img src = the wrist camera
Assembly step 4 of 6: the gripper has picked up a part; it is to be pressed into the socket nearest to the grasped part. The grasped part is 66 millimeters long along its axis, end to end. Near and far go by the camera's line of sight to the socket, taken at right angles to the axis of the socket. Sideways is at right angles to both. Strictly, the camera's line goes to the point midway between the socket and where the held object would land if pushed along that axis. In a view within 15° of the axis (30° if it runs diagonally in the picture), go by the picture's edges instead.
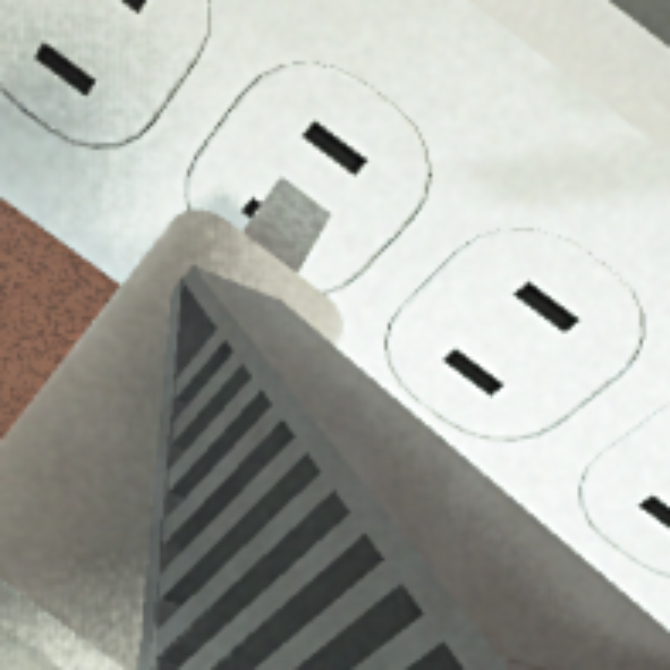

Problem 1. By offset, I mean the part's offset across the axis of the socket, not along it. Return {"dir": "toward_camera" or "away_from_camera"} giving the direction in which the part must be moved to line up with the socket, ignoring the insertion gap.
{"dir": "away_from_camera"}
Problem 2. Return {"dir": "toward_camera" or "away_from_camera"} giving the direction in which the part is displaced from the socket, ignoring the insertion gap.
{"dir": "toward_camera"}
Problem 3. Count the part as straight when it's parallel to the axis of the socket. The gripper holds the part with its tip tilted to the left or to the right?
The tip is tilted to the right.
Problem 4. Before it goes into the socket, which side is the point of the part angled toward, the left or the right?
It's angled toward the right.
